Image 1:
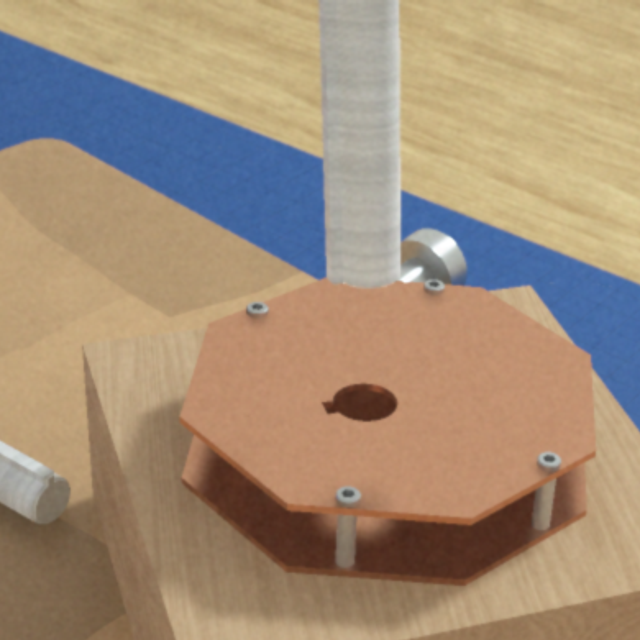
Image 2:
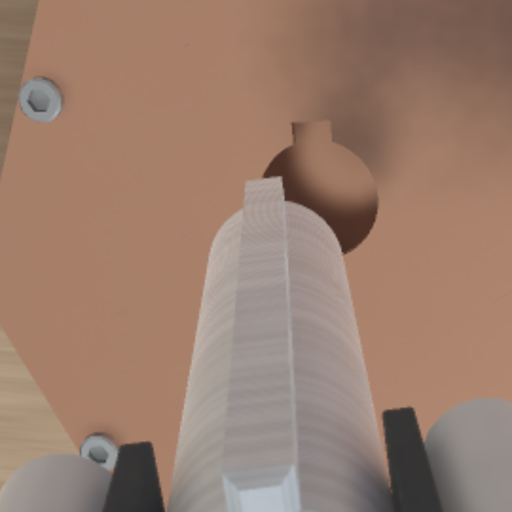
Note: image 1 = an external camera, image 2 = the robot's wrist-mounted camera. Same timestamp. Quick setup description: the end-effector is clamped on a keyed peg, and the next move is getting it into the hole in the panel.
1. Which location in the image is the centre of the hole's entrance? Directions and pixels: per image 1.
x=365, y=402
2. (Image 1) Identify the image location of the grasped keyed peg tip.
x=369, y=277
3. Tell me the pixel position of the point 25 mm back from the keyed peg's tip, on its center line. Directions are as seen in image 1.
x=367, y=187
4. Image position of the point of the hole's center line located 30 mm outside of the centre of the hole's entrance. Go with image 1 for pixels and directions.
x=369, y=311
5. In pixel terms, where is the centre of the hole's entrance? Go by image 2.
x=318, y=200
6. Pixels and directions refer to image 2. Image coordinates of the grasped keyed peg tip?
x=276, y=265
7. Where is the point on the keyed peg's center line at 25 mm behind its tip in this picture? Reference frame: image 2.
x=277, y=320
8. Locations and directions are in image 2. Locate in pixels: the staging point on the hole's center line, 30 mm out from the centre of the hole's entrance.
x=288, y=249
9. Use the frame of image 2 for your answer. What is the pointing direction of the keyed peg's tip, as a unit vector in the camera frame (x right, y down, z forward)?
[-0.10, -0.38, 0.92]
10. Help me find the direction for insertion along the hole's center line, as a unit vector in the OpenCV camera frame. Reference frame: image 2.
[0.07, -0.40, 0.91]
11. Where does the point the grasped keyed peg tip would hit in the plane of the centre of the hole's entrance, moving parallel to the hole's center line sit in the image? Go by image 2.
x=318, y=196
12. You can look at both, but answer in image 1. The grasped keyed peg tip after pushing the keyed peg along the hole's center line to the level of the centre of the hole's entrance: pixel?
x=362, y=402
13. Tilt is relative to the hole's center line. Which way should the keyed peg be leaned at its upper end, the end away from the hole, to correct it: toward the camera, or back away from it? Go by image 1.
Toward the camera
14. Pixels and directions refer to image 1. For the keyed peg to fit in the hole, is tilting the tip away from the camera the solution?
Yes
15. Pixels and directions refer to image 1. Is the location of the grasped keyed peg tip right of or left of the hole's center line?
left
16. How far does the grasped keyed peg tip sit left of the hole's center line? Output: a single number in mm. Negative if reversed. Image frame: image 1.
0.6
